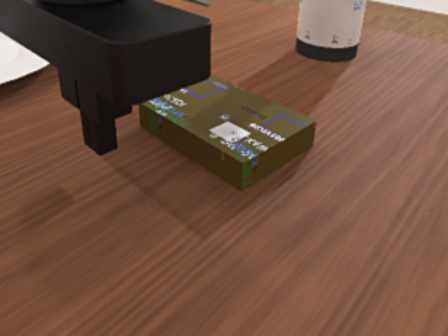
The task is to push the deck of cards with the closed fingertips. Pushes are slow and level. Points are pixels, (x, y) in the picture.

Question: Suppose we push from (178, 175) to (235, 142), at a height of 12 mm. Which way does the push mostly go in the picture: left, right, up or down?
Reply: right

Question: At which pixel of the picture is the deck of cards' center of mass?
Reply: (224, 123)

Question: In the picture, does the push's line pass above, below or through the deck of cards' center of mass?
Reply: Below it

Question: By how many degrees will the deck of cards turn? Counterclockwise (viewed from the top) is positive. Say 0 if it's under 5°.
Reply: 13
